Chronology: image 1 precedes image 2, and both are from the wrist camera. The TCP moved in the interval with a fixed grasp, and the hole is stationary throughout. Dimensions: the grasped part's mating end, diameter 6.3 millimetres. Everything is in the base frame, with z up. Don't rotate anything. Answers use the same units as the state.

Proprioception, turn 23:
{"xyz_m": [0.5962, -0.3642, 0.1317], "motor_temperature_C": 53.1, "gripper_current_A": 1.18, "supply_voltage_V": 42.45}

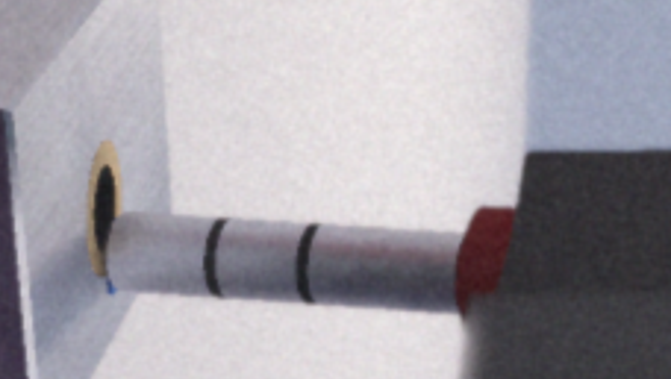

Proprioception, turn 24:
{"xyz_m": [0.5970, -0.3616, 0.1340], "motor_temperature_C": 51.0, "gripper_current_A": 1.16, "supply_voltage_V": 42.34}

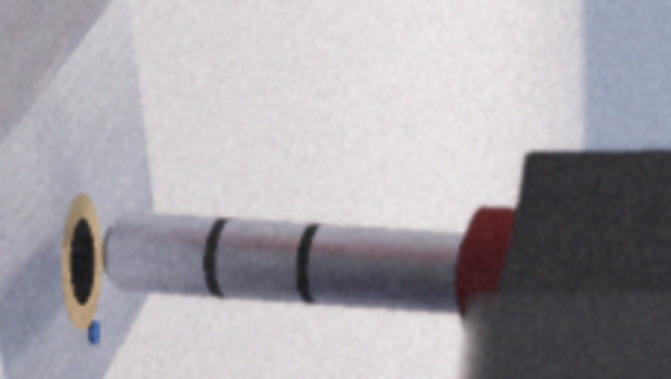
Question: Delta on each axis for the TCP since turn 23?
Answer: [0.0008, 0.0026, 0.0023]

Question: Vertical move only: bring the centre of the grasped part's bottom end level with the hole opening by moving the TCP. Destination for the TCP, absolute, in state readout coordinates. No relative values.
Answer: [0.5970, -0.3616, 0.1313]
